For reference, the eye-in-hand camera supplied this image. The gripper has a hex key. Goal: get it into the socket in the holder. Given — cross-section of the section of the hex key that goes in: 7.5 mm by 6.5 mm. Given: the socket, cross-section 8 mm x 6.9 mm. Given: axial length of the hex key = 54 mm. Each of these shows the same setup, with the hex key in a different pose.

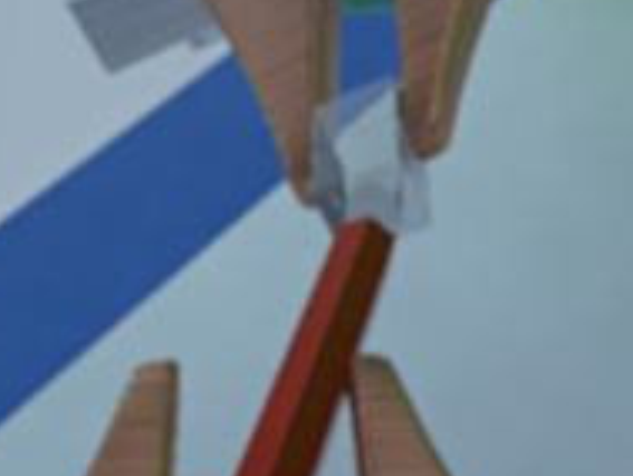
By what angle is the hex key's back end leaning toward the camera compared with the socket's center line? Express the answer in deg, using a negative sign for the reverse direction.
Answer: +1

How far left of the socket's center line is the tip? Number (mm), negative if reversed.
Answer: +0.5

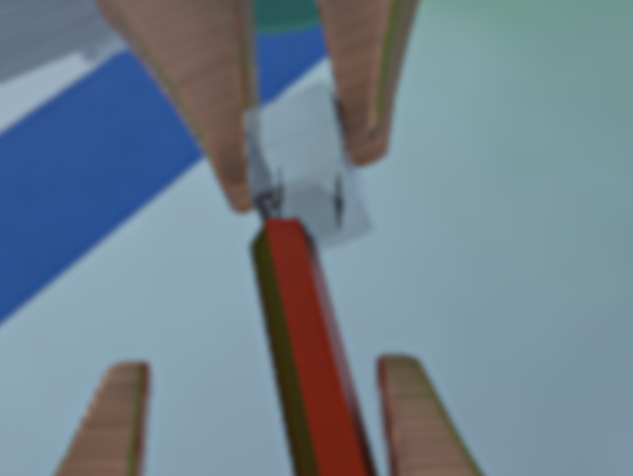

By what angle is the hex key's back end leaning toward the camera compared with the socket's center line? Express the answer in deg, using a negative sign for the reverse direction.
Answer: -1

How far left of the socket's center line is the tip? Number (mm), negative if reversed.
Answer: +3.7

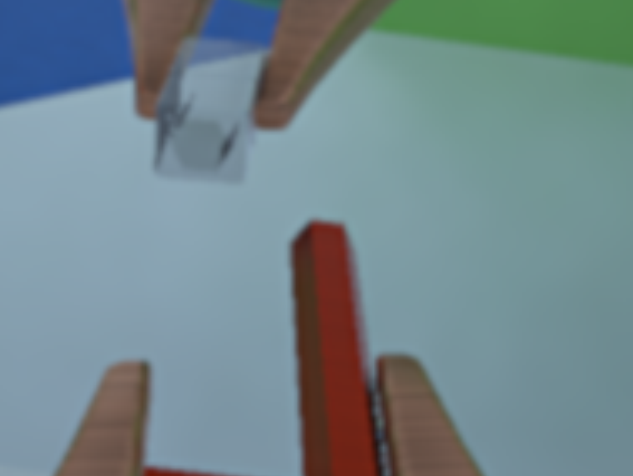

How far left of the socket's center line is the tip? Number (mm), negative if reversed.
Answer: -16.5

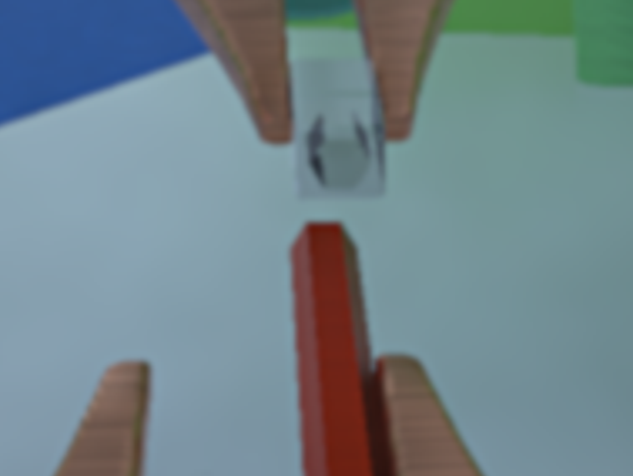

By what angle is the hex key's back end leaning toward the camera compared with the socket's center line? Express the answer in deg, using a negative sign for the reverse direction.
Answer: 0

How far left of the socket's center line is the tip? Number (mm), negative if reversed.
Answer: +3.1

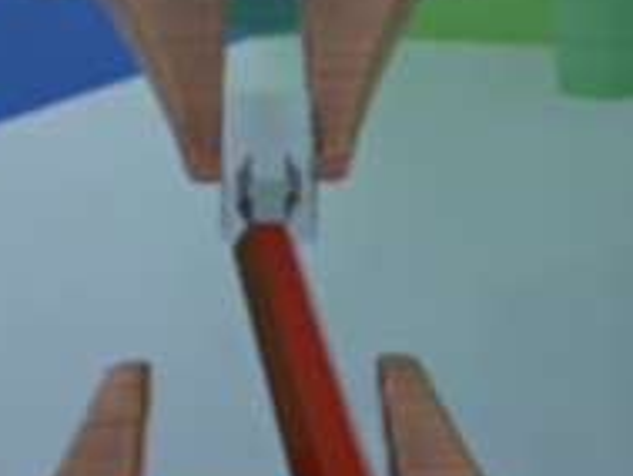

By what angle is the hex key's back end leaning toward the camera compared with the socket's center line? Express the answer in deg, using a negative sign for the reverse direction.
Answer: -1

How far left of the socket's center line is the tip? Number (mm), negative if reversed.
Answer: +0.7

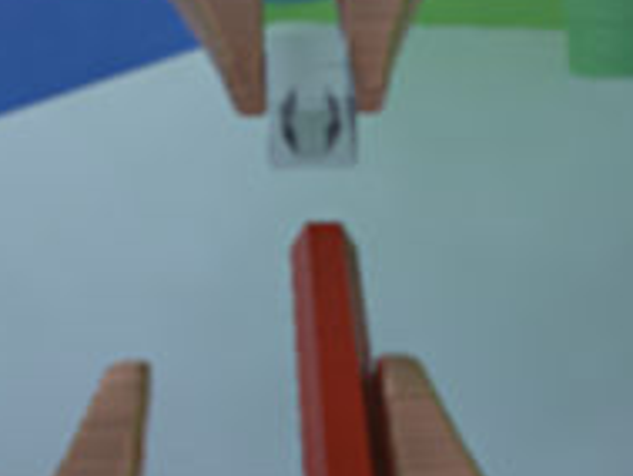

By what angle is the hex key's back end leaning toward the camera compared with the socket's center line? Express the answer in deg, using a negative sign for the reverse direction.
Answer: 0

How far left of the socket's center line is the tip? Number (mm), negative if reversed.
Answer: 0.0

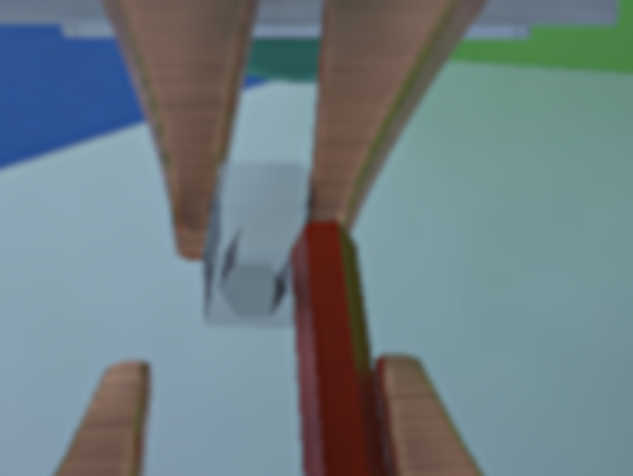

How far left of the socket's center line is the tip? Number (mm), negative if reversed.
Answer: -7.4

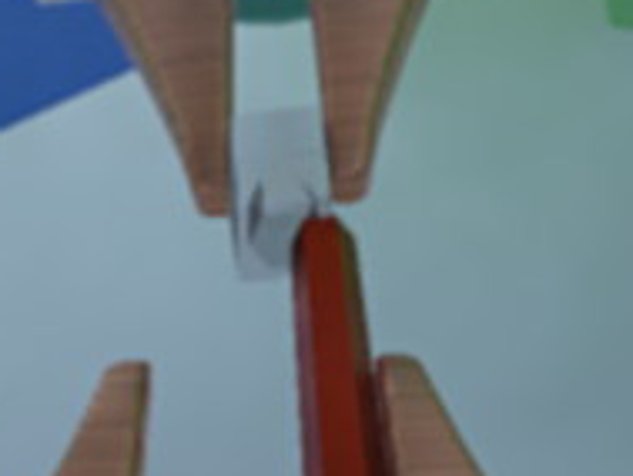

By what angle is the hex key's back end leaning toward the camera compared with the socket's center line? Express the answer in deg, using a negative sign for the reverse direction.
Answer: +1

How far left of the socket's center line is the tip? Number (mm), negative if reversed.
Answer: -4.2
